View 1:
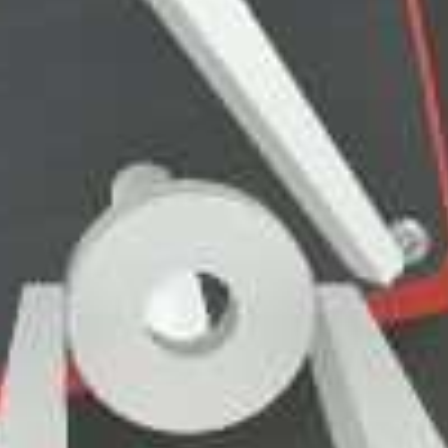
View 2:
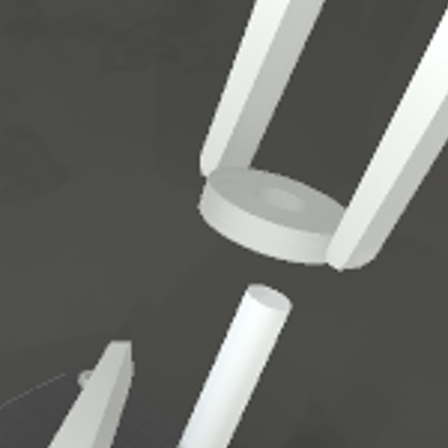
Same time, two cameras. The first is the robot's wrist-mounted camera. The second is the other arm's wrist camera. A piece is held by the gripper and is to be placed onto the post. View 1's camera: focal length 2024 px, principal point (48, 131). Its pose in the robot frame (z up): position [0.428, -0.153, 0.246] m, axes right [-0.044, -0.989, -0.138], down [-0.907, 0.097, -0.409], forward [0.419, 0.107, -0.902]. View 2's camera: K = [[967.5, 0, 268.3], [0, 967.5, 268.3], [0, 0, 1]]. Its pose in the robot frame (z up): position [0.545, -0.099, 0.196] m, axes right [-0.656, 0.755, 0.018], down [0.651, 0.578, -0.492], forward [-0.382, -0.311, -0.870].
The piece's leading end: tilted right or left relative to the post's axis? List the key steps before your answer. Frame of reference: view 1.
Leading end at (184, 297)
10 mm back along its center line: (201, 336)
If it were straight, that would be at (194, 342)
The difference has a component of 8.0 px right
At about 12.14 px/mm, that's 8.0 / 12.14 = 0.7 mm
Its tail end leans asin(0.7 / 10) = 4° that way, so its leading end points left
Answer: Left
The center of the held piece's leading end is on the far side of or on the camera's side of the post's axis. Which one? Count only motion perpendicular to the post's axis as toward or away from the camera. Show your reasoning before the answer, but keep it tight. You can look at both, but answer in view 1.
View 1: leading end at (184, 297), post at (170, 326)
View 2: leading end at (271, 228), post at (269, 297)
Let g be the gap along the axis, d the offset away from view 1's camera, and s the offset to the right in view 1
s ≈ 1.8 mm
In view 1 it looks -2.2 mm out along the axis: 0.39 g + 0.92 d - 0.01 s = -2.2
In view 2 it looks 9.0 mm out along the axis: 0.92 g + 0.37 d + 0.1 s = 9.0
Solving: g = 12.7 mm, d = -7.8 mm
Answer: Camera's side
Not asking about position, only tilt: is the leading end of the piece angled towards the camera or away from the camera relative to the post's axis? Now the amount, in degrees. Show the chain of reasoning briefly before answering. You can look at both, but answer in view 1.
If it were straight, the piece would be seen about 22° from end-on
It's seen about 20° from end-on
Its tail end leans 22 - 20 = 2° towards the camera, so its leading end points away from the camera
Answer: 2° away
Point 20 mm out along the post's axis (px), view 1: (189, 417)
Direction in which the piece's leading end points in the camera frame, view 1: [-0.08, -0.24, 0.97]
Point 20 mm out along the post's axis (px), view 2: (321, 181)
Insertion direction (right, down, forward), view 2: [-0.38, 0.85, 0.36]
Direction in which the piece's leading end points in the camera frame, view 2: [-0.31, 0.87, 0.38]
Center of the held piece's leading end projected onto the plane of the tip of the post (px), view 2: (238, 303)
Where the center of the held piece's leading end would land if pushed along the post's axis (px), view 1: (172, 247)
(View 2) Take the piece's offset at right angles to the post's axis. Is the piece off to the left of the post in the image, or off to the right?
It's off to the left.
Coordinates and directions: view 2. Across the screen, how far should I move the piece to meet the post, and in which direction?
3.9 mm to the right
